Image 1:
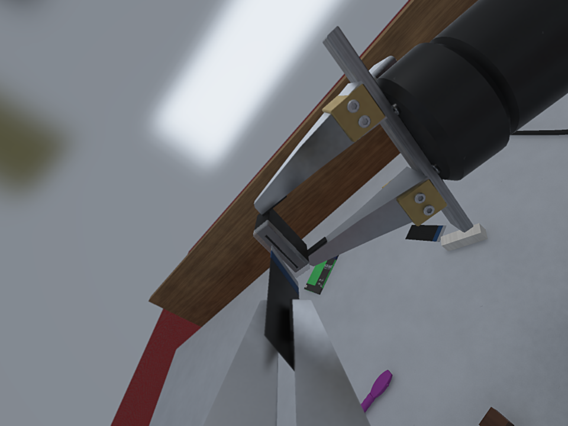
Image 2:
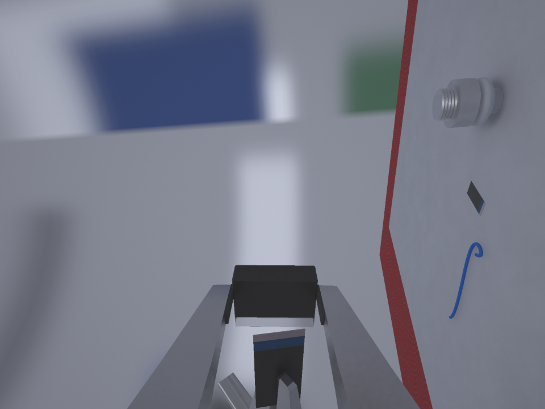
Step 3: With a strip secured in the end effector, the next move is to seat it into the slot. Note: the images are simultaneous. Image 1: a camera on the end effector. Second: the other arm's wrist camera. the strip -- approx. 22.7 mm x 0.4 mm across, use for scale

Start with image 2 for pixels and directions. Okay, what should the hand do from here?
Twist the strip 9° counterclockwise, as seen from its back end. Shift the strip 0.21 cm left. Then push it straight in.

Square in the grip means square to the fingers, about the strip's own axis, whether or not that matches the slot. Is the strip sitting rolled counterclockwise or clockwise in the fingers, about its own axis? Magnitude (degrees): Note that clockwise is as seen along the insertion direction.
31° counterclockwise

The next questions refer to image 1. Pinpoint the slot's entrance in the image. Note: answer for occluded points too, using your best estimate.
(282, 252)

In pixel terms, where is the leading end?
(285, 264)

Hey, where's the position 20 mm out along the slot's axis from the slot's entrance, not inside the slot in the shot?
(281, 276)

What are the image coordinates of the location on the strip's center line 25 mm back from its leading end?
(285, 300)

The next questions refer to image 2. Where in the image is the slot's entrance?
(274, 318)

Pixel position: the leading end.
(279, 332)

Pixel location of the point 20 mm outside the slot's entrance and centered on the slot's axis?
(274, 350)

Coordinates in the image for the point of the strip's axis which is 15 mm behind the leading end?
(279, 355)

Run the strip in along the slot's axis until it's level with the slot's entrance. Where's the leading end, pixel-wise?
(279, 318)

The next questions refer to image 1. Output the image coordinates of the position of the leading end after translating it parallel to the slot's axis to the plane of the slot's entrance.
(285, 255)

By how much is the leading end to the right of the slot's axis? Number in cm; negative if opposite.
0.14

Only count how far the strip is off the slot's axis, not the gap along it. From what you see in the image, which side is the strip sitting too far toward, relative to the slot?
The right

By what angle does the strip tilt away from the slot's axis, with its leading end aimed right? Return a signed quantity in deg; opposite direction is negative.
0
